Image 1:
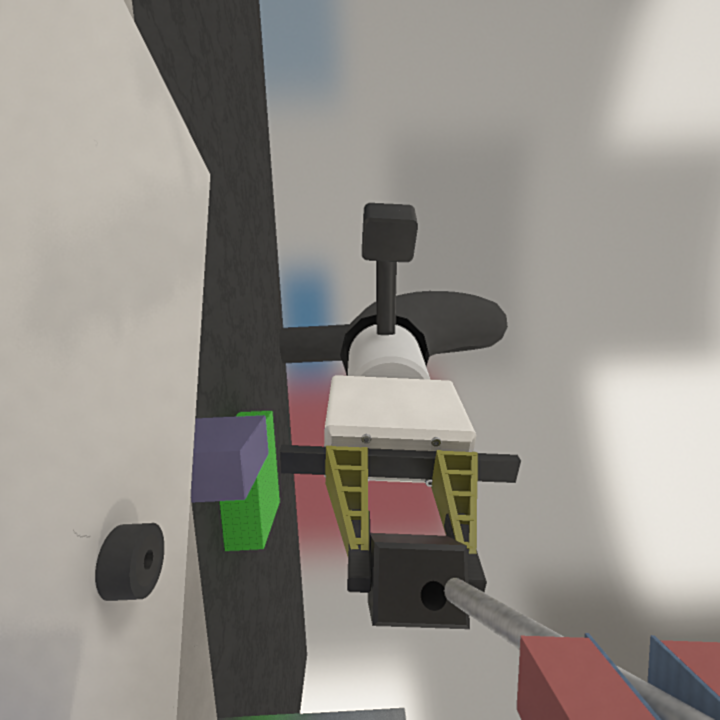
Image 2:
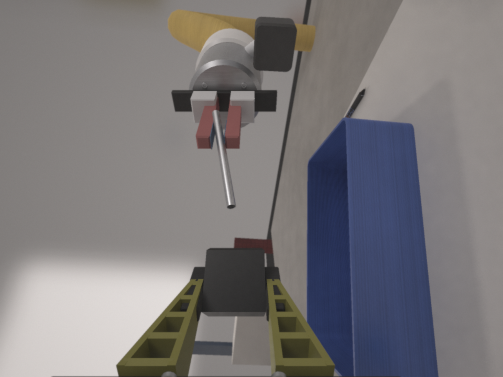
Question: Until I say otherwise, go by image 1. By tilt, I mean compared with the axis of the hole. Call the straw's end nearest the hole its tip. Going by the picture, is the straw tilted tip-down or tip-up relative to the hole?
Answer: tip-up
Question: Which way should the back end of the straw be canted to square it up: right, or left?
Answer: It should be canted left.
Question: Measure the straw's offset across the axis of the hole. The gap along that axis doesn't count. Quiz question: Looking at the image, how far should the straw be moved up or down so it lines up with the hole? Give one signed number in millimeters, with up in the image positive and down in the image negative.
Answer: -7 mm
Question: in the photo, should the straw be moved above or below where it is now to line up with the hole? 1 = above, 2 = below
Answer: 2
